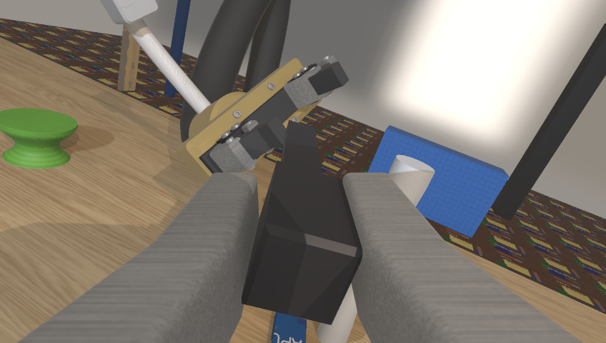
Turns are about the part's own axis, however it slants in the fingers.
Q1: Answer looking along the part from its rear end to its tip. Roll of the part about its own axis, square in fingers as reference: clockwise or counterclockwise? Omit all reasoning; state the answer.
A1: Clockwise
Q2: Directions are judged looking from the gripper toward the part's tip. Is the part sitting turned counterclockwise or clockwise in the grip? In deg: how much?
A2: Clockwise, 17°
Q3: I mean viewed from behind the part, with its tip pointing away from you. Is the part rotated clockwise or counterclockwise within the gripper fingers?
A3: Clockwise
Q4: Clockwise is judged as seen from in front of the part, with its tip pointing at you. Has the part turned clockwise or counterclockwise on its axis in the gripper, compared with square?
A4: Counterclockwise
